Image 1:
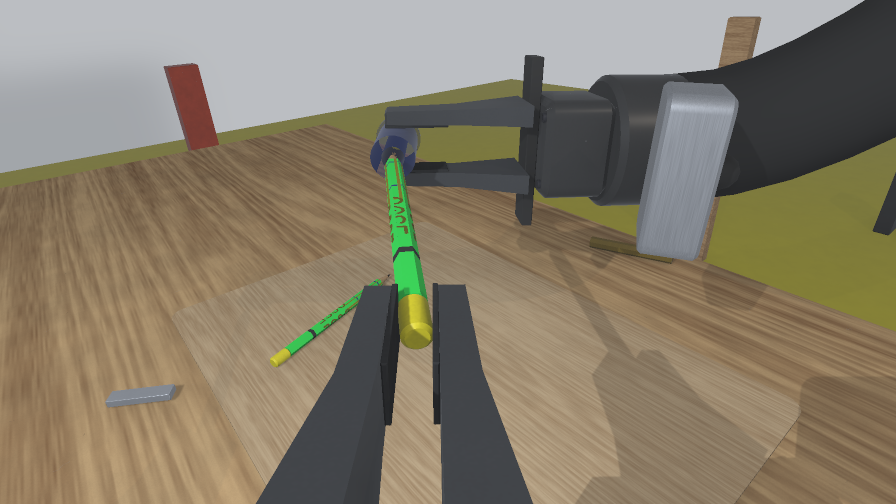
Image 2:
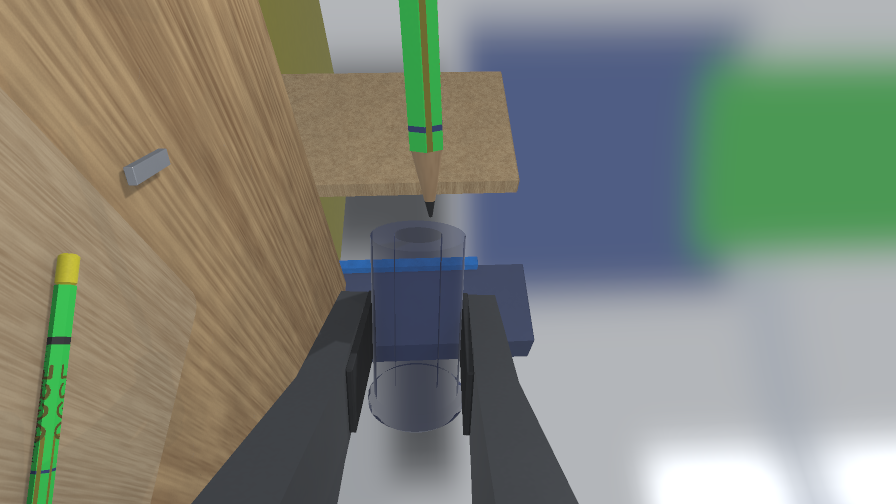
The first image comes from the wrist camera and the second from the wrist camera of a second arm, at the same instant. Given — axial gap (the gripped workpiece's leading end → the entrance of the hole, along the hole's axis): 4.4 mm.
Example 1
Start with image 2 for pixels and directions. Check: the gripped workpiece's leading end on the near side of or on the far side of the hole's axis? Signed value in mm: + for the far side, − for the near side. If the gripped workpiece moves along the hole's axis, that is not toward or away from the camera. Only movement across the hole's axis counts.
-0.1

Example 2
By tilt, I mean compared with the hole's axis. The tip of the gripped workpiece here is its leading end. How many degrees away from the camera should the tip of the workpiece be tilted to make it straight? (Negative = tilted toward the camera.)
-6°

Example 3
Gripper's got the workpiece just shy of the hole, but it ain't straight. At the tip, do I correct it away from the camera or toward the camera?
Toward

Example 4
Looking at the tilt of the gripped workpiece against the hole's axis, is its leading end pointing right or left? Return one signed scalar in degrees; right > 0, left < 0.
+4

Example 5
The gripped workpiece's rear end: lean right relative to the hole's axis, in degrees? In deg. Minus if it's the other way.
-4

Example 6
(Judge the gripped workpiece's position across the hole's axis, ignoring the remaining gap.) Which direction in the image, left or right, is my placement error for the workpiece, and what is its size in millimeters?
Right, 2.8 mm

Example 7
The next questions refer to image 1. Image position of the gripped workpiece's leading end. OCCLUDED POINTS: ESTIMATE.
(391, 154)

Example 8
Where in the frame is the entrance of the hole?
(392, 158)

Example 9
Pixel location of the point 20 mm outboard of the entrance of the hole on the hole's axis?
(389, 169)

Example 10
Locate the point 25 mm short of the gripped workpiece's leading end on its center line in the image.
(394, 173)

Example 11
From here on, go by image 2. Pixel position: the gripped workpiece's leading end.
(430, 216)

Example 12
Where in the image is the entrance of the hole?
(418, 234)

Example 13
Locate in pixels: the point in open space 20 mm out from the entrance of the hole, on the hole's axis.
(419, 146)

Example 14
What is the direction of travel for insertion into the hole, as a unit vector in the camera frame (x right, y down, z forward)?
[-0.03, 0.93, 0.36]

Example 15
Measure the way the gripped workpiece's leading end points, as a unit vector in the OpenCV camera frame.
[0.04, 0.89, 0.46]

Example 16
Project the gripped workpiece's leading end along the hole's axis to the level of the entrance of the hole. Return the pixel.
(430, 235)

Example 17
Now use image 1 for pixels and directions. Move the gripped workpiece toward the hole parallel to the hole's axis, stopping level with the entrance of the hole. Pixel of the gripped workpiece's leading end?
(392, 152)

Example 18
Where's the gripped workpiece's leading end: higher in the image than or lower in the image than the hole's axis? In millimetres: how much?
2.8 mm higher

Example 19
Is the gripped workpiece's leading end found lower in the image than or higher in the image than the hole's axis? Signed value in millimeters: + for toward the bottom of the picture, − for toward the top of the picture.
-2.8
